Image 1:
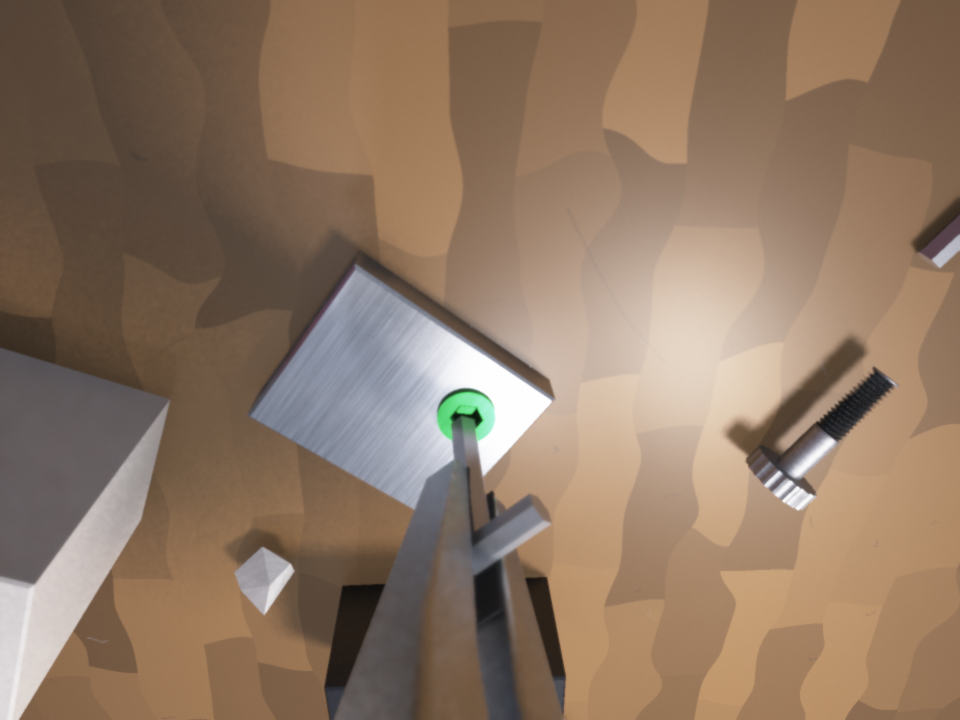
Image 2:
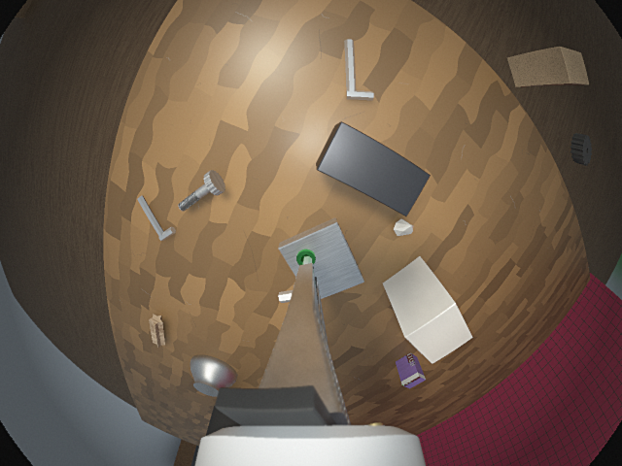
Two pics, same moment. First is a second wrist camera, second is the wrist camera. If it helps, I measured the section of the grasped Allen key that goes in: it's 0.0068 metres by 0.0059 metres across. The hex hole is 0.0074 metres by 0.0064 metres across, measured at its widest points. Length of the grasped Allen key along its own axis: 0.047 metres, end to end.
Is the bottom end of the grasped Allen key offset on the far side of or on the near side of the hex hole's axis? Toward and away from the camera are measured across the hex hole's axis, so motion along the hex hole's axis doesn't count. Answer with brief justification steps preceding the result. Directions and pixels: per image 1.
Image 1: leading end at [463, 426], hex hole at [466, 418]
Image 2: leading end at [307, 259], hex hole at [305, 259]
Let g be the gap along the axis, d the offset away from image 1's camera, and s the offset to the right in image 1
s ≈ -0.9 mm
In image 1 it looks 1.8 mm out along the axis: 0.52 g + 0.85 d = 1.8
In image 2 it looks 0.2 mm out along the axis: 0.51 g - 0.8 d - 0.31 s = 0.2
Solving: g = 1.6 mm, d = 1.1 mm
So: far side

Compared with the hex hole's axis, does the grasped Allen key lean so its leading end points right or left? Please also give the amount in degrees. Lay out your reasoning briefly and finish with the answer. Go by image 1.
Leading end at [463, 426]
30 mm back along its center line: [472, 505]
If it were straight, that would be at [467, 502]
The difference has a component of 5.2 px right
At about 4.79 px/mm, that's 5.2 / 4.79 = 1.1 mm
Its rear end leans asin(1.1 / 30) = 2° that way, so its leading end points left
So: left, 2°

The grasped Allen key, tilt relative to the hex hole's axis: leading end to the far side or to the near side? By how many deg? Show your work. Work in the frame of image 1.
If it were straight, the grasped Allen key would be seen about 32° from end-on
It's seen about 34° from end-on
Its rear end leans 34 - 32 = 2° to the far side, so its leading end points to the near side
So: near side, 2°

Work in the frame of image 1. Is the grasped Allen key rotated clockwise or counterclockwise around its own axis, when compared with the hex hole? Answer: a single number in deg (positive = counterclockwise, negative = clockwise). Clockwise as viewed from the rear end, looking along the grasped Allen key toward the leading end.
-13
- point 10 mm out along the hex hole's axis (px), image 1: [468, 440]
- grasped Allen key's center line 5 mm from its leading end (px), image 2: [307, 262]
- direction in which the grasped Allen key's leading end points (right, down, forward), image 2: [0.03, -0.35, 0.94]
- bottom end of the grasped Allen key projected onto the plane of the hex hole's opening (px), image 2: [307, 258]
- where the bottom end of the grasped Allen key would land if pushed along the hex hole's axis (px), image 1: [463, 423]

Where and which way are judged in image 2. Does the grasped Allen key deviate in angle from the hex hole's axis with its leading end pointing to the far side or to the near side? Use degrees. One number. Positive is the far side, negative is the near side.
2
